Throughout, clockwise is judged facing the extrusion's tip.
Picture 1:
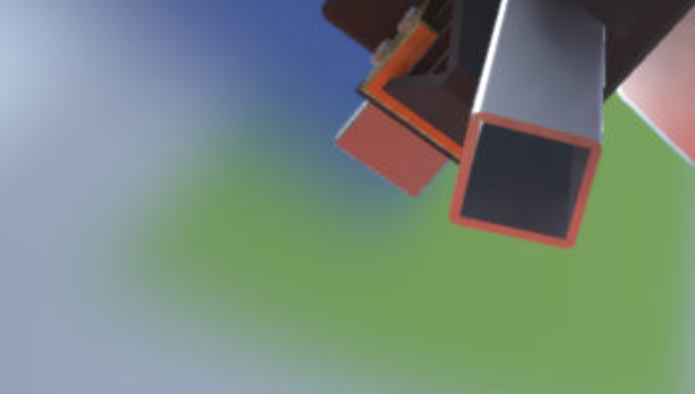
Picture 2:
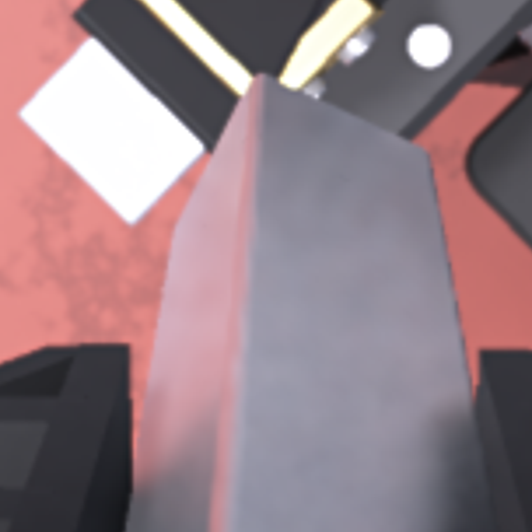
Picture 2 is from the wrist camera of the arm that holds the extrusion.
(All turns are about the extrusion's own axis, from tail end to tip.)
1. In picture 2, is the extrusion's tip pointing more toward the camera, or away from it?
Away
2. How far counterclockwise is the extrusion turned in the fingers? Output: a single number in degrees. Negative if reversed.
25
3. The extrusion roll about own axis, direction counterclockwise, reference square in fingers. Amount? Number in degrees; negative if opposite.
25
